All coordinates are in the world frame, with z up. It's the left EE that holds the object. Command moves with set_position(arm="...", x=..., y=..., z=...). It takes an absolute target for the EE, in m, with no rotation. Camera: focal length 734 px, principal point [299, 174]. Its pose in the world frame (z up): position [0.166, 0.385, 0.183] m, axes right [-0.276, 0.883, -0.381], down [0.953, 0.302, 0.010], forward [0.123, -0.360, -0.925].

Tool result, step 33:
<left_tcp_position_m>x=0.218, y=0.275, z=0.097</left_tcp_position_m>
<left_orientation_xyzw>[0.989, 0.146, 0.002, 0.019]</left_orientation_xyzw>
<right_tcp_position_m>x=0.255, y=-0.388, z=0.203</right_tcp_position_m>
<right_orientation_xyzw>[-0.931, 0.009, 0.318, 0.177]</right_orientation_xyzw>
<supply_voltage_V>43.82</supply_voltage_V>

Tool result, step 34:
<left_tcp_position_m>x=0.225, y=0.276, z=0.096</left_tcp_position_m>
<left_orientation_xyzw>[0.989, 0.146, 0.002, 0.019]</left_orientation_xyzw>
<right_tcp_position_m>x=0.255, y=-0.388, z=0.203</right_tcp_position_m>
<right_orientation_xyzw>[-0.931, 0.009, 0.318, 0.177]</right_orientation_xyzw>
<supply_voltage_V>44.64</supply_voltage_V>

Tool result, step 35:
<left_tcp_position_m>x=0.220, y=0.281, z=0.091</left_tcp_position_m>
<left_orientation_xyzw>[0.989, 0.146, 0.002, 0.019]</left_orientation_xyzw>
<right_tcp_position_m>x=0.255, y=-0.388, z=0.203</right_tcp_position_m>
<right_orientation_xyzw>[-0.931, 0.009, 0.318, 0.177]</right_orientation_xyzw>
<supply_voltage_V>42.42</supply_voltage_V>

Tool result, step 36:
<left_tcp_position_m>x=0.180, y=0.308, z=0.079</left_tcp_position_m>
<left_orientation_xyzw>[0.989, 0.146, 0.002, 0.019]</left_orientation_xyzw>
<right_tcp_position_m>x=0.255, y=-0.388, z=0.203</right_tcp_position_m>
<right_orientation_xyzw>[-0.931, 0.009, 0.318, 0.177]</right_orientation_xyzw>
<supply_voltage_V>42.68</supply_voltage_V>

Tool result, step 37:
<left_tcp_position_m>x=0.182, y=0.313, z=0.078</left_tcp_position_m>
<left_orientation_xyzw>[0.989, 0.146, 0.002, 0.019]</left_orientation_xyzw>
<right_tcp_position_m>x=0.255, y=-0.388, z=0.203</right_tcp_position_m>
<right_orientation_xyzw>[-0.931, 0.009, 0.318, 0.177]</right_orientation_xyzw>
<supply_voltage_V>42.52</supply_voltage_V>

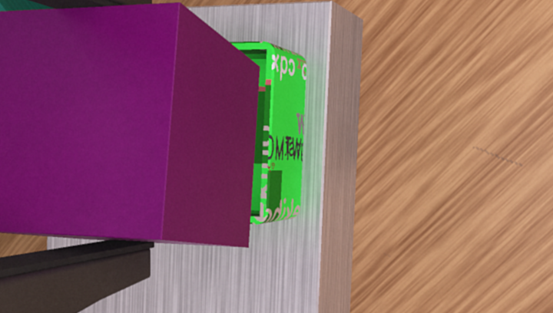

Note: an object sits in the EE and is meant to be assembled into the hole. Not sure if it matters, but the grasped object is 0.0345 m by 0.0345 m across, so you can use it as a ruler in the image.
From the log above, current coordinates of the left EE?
x=0.182, y=0.313, z=0.078
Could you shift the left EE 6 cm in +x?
set_position(arm="left", x=0.242, y=0.313, z=0.078)
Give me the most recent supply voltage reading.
42.52 V
